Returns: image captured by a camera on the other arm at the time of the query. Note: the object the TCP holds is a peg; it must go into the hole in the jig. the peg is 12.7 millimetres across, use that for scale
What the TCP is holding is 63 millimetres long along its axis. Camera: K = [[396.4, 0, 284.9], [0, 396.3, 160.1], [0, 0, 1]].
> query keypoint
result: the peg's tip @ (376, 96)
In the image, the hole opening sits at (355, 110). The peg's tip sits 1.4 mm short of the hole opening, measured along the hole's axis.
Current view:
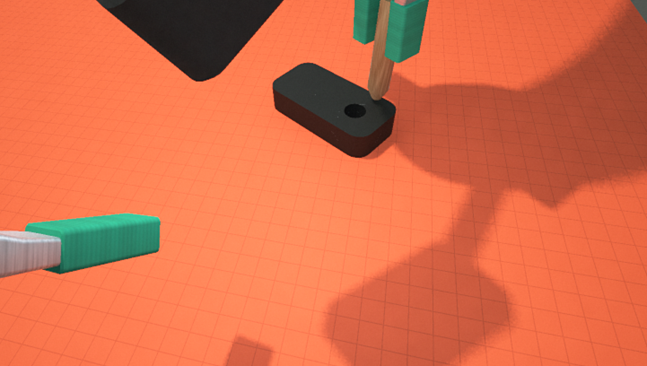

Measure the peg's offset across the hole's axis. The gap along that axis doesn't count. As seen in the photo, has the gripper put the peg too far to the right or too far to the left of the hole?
It has put it too far to the right.

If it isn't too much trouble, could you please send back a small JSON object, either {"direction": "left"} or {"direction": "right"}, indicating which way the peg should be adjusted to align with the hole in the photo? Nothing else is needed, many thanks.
{"direction": "left"}

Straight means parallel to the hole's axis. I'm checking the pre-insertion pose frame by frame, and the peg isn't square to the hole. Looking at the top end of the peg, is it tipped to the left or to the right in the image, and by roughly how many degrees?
To the right, about 2°

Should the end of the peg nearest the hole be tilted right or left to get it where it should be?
right

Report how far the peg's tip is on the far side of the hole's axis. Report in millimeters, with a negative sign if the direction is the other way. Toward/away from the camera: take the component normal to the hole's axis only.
12.7

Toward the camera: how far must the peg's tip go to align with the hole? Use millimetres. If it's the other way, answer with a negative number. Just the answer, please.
12.7

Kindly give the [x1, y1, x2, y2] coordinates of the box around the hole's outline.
[343, 103, 366, 118]

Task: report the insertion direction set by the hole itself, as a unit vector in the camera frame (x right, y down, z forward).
[0.06, 0.67, 0.74]

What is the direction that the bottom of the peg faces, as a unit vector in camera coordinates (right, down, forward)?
[0.04, 0.64, 0.76]

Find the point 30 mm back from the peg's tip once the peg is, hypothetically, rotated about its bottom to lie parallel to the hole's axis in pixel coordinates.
(382, 53)

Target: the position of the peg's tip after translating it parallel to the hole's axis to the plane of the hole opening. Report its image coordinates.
(376, 98)

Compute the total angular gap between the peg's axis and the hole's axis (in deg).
3 degrees

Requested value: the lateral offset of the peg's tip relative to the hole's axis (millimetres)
17.1 mm
